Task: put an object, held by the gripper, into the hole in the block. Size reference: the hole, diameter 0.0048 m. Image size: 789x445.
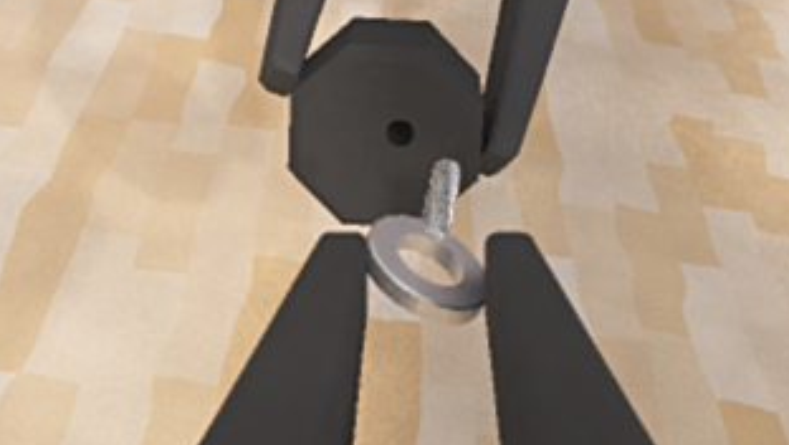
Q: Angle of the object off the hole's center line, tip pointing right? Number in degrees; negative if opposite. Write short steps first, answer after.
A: Tip at [447, 171]
30 mm back along its center line: [420, 292]
If it were straight, that would be at [452, 293]
The difference has a component of 32.0 px left
At about 8.74 px/mm, that's 32.0 / 8.74 = 3.7 mm
Its tail end leans asin(3.7 / 30) = 7° that way, so its tip points right
Answer: +7

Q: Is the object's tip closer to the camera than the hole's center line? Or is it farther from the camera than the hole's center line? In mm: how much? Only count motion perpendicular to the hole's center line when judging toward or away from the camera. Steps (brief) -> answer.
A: Tip at [447, 171], hole at [400, 133]
Gap along the axis ≈ 27.9 mm
Pushed straight in, it lands at [443, 93]
Its miss has a component of 40.2 px closer to the camera
Scale that way ≈ 5.69 px/mm
Offset = 40.2 / 5.69 = 7.1 mm
Answer: 7.1 mm closer

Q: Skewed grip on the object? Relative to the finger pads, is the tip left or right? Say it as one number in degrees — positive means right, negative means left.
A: +7
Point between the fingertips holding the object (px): [426, 273]
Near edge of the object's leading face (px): [447, 158]
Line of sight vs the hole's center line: 25°
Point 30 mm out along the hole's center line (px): [395, 225]
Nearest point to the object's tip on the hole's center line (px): [396, 217]
